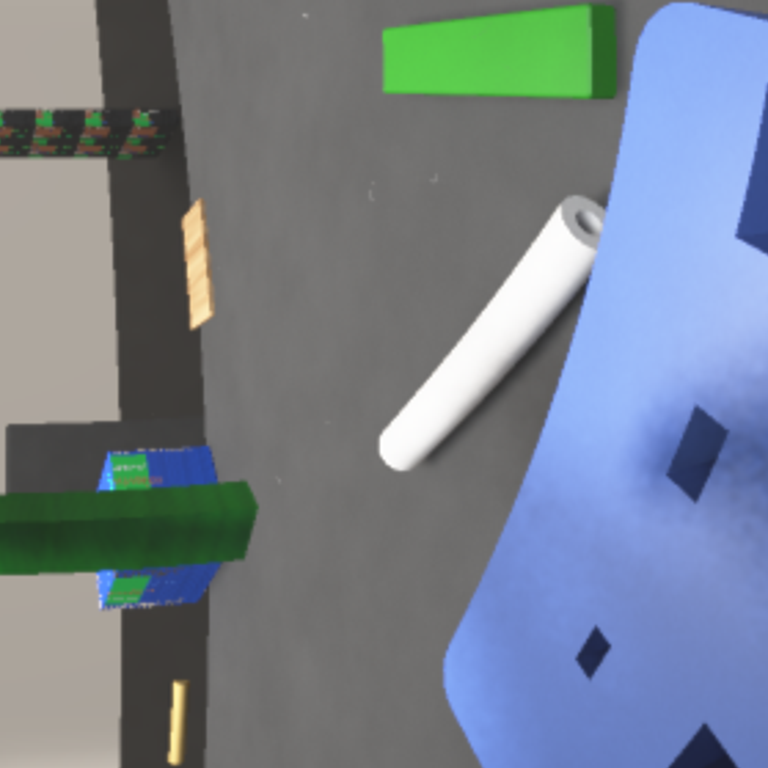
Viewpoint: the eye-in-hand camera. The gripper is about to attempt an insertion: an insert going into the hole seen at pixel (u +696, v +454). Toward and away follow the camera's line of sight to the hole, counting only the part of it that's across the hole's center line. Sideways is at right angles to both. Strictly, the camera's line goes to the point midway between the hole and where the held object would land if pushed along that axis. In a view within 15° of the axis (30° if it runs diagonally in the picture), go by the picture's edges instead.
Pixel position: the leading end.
(245, 520)
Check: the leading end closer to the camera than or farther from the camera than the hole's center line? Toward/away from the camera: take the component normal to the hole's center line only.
farther
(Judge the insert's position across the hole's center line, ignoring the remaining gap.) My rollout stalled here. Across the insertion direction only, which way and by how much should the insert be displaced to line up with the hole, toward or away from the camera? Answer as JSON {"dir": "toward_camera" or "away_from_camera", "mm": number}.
{"dir": "toward_camera", "mm": 25.8}
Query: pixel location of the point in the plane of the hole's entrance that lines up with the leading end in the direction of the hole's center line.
(553, 468)
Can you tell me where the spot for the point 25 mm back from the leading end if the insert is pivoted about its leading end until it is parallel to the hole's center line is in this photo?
(21, 534)
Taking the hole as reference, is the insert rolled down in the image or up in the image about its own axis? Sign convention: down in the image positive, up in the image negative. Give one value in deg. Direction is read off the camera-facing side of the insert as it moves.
0
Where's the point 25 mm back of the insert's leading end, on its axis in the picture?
(21, 534)
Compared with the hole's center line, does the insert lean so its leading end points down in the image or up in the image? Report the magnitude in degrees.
0°
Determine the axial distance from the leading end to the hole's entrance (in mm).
44.3 mm
